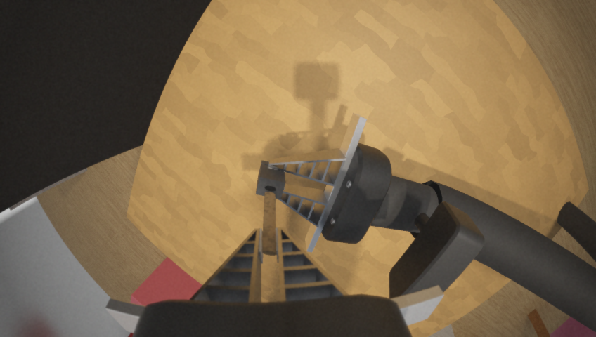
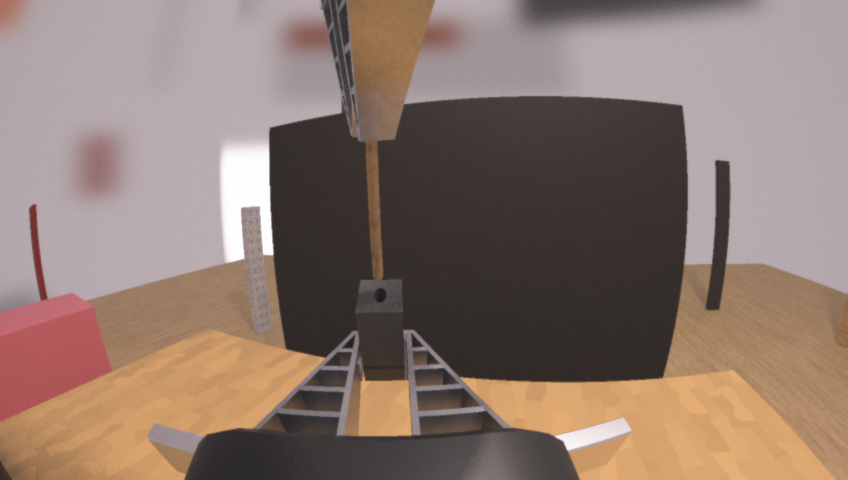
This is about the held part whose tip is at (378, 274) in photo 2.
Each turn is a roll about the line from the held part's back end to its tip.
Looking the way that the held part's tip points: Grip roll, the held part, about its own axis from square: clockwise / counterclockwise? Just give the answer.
Clockwise
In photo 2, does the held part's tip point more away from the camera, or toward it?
Away
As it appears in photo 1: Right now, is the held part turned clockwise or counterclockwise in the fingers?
Clockwise
